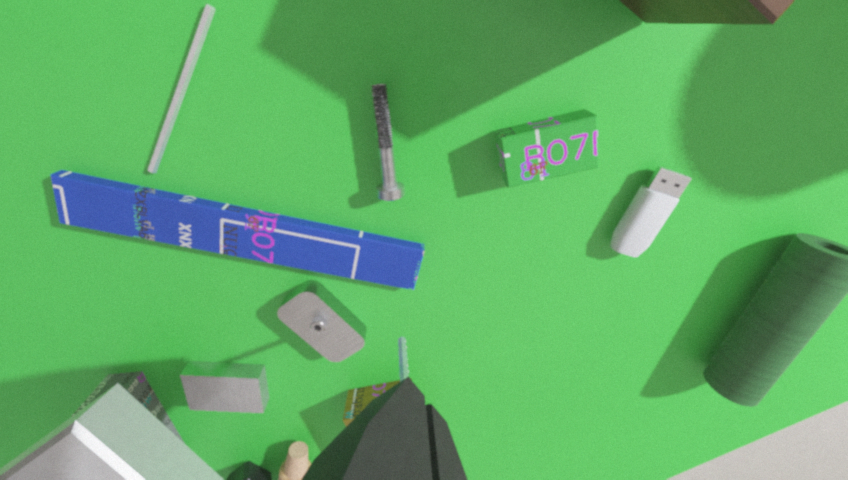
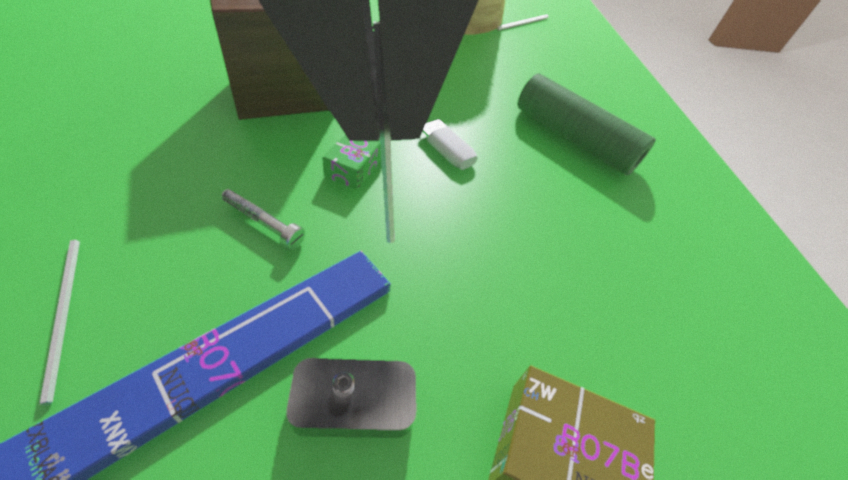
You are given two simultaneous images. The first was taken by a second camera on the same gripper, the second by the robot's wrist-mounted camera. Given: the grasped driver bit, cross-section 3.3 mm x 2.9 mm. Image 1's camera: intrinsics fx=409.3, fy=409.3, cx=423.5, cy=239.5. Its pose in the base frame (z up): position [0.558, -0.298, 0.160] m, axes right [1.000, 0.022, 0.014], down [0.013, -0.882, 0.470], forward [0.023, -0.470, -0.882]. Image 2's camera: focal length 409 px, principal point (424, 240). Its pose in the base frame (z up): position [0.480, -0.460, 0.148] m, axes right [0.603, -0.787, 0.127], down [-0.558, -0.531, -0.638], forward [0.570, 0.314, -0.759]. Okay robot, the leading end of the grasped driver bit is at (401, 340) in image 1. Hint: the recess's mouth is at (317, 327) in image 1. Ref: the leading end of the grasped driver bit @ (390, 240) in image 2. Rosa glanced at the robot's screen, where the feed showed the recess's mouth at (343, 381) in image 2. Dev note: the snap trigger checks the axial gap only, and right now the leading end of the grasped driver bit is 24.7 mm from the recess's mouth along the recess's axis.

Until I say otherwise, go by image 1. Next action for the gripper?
Tilt the grasped driver bit's rear end 12° further from the camera, pivoting on its tip. Turn it 2° anticlockwise, as seen from its rear end. Shift the grasped driver bit 0.035 m to the left and 0.023 m further from the camera. Then slide it straight in.
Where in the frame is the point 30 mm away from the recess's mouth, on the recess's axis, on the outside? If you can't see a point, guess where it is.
(300, 378)
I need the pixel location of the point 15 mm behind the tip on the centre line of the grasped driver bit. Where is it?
(403, 362)
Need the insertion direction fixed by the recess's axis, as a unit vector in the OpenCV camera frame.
[-0.01, -0.47, 0.88]
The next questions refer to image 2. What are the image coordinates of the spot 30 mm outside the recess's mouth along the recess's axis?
(340, 340)
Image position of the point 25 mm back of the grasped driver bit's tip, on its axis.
(387, 178)
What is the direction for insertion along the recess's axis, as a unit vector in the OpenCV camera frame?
[-0.13, 0.64, 0.76]
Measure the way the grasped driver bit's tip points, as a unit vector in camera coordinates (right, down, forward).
[-0.01, 0.77, 0.64]
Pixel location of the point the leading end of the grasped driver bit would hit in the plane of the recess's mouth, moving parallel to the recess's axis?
(386, 281)
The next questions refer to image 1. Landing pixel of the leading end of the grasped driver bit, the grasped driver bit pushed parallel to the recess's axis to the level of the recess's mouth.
(403, 301)
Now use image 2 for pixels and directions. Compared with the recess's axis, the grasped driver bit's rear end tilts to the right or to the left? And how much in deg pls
6° left
